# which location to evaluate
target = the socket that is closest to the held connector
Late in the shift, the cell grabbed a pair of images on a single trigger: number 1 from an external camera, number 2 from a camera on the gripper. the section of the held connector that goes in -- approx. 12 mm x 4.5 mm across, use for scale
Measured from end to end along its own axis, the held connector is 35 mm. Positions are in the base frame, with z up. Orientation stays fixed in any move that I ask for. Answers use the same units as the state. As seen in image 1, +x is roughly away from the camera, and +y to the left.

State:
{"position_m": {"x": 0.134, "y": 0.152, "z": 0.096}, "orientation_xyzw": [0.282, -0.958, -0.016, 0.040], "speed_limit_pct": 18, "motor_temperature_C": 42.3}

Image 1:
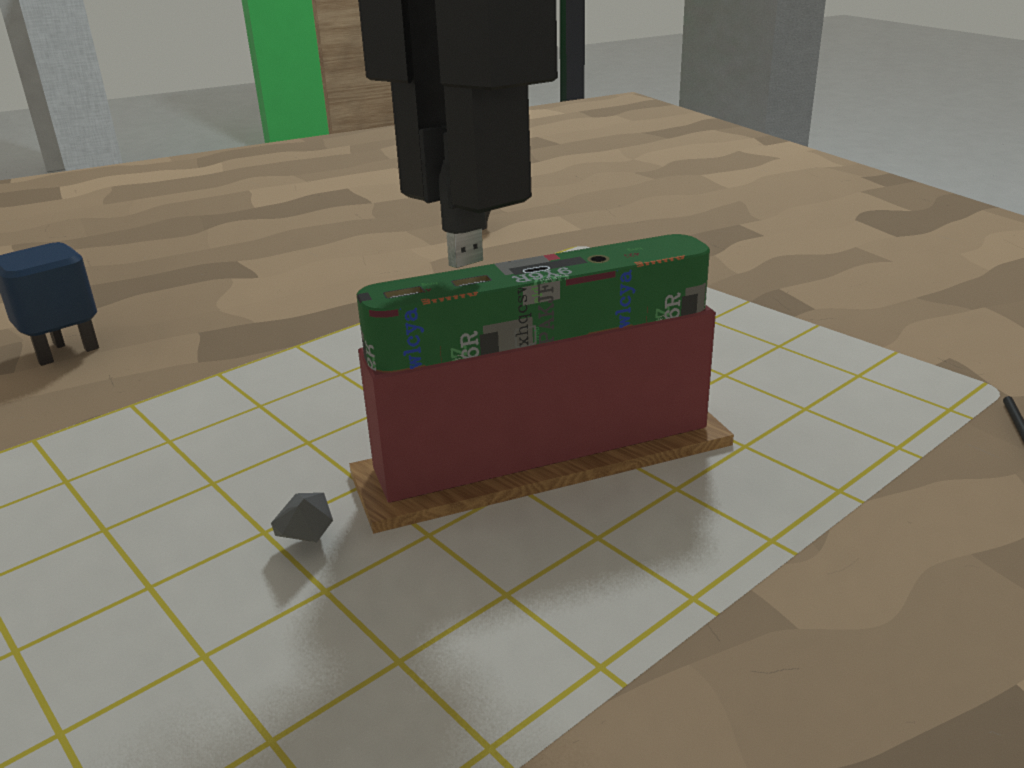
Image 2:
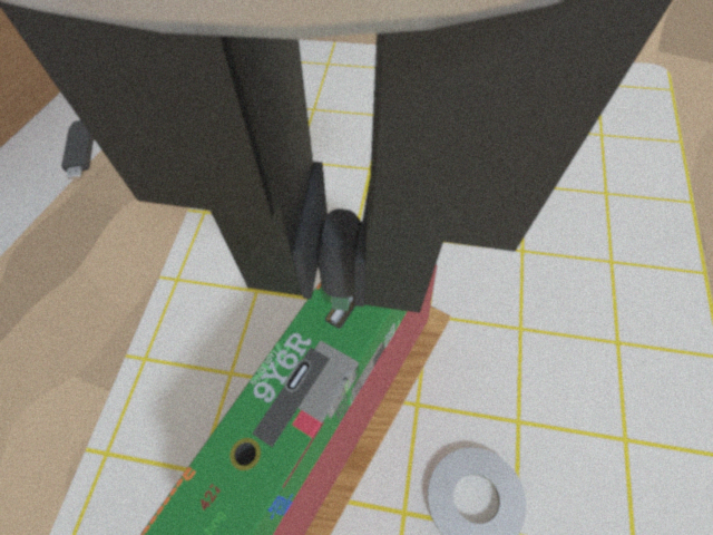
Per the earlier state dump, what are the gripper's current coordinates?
{"x": 0.134, "y": 0.152, "z": 0.096}
